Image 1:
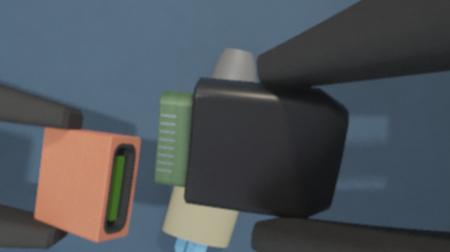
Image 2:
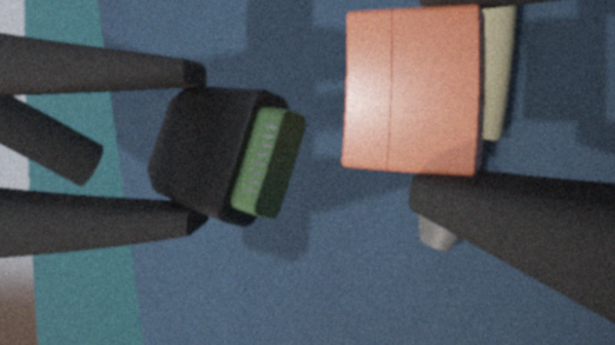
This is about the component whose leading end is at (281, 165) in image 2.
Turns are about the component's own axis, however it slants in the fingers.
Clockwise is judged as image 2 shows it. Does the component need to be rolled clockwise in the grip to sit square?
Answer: no
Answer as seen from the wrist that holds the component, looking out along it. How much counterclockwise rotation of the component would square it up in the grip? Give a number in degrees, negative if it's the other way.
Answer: -20
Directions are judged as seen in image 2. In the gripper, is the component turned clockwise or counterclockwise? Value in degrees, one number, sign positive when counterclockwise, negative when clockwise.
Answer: -20
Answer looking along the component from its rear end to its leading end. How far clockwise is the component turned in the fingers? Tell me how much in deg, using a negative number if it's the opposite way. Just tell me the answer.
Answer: -20
